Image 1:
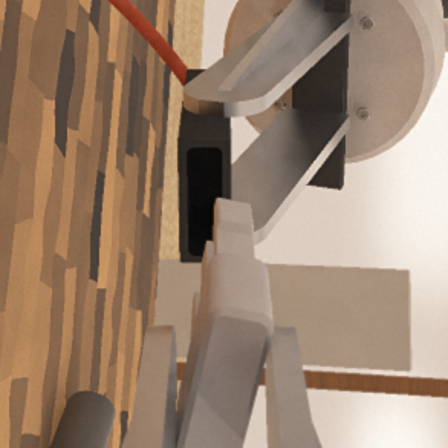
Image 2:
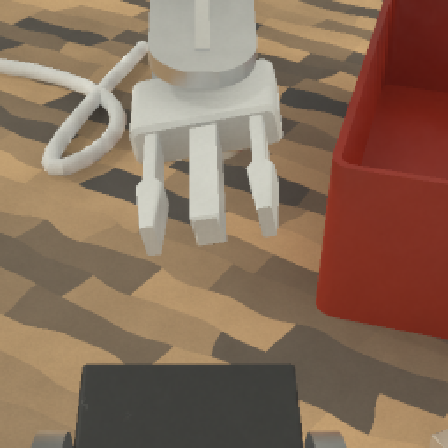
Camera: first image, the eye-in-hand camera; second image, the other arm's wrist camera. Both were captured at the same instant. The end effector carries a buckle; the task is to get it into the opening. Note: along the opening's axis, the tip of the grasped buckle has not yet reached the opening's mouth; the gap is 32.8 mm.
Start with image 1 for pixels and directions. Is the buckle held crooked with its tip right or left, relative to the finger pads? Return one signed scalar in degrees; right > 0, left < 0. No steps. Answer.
0
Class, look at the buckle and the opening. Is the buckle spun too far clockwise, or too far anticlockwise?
clockwise
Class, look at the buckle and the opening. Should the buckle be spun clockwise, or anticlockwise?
anticlockwise
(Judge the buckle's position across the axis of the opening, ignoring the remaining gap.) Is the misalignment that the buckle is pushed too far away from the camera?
No
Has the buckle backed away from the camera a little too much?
No
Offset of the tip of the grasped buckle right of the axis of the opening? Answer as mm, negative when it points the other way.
3.7
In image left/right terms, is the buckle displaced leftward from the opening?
No
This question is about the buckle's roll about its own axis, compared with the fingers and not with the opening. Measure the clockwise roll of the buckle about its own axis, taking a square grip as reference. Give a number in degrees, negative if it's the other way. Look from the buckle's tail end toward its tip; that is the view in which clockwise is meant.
12
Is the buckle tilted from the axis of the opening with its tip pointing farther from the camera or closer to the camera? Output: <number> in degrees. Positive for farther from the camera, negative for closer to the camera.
0
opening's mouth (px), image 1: x=205, y=202
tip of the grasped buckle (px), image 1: x=221, y=254
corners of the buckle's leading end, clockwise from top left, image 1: x=216, y=197, x=251, y=204, x=225, y=309, x=192, y=302
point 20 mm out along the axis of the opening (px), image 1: x=203, y=241
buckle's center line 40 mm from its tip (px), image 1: x=222, y=374
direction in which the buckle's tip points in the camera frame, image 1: [0.01, -0.27, 0.96]
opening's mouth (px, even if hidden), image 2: x=188, y=390
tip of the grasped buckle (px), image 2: x=208, y=231
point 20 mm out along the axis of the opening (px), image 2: x=188, y=298
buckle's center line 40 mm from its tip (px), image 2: x=205, y=105
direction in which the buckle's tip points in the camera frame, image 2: [0.00, 0.60, -0.80]
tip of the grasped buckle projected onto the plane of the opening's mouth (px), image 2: x=211, y=374
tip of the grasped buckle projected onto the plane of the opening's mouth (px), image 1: x=220, y=188
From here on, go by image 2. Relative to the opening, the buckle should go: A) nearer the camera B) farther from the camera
B
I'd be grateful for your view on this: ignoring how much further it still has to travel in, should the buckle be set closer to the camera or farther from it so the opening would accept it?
farther
